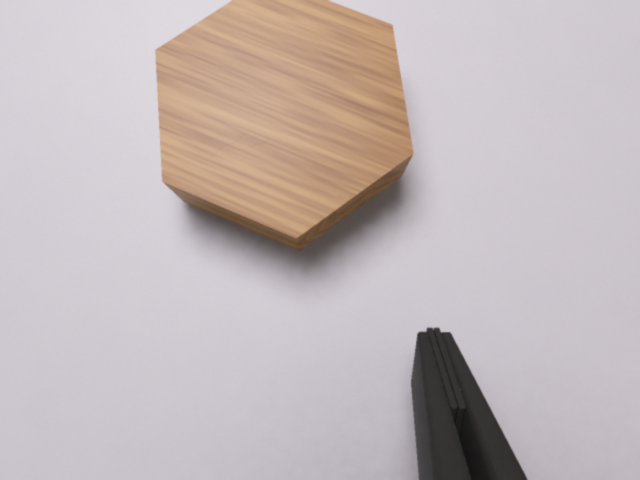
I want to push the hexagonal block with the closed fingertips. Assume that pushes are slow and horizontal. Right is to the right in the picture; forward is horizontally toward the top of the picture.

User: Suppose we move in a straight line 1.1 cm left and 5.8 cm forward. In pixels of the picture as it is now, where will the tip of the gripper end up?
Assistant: [373, 115]

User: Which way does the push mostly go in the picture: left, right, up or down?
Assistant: up

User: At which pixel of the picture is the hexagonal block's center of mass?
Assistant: [284, 116]

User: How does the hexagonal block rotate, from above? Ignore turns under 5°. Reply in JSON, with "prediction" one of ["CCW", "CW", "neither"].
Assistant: {"prediction": "CCW"}
